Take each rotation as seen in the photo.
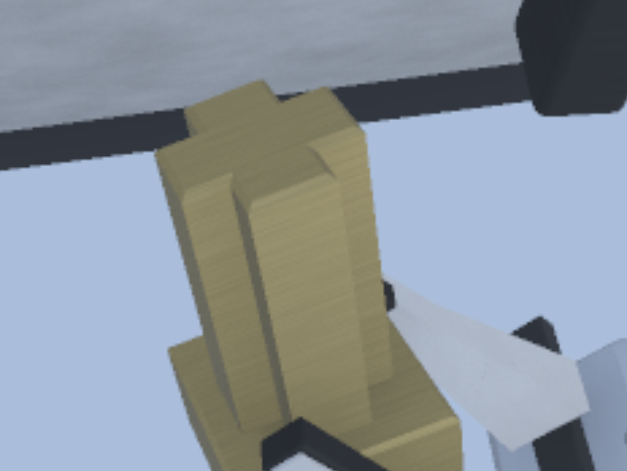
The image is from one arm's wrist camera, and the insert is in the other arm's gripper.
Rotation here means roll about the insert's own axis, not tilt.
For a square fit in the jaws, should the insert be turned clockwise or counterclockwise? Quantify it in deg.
clockwise, 19 degrees
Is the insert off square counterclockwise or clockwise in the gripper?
counterclockwise
